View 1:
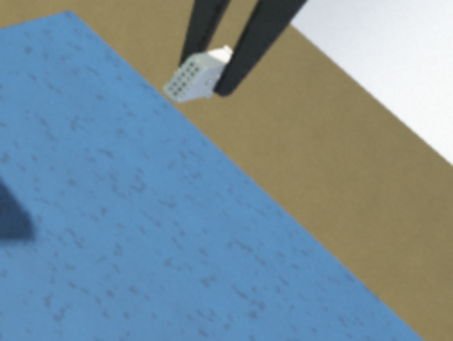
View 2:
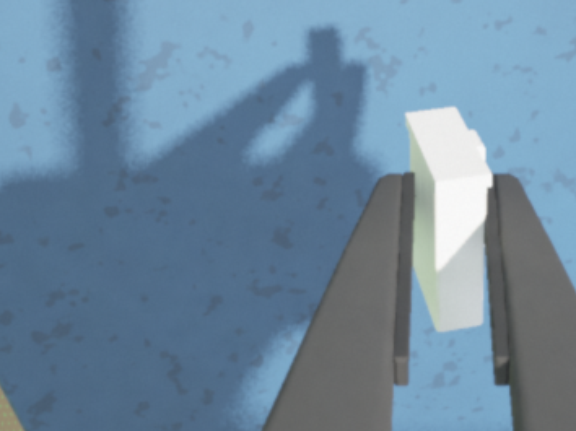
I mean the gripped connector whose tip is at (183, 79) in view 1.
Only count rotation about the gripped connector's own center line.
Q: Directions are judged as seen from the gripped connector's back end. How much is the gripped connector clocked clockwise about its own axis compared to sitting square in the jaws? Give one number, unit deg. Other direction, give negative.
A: -14.1
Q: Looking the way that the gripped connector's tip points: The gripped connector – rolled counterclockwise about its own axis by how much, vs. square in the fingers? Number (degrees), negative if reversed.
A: 14.1
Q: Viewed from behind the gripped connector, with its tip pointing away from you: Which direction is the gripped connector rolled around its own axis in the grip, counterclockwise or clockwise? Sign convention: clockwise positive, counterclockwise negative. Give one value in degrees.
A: -14.1
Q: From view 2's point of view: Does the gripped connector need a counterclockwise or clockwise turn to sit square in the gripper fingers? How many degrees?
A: 14.1° clockwise
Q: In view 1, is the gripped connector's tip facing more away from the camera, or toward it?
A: Toward
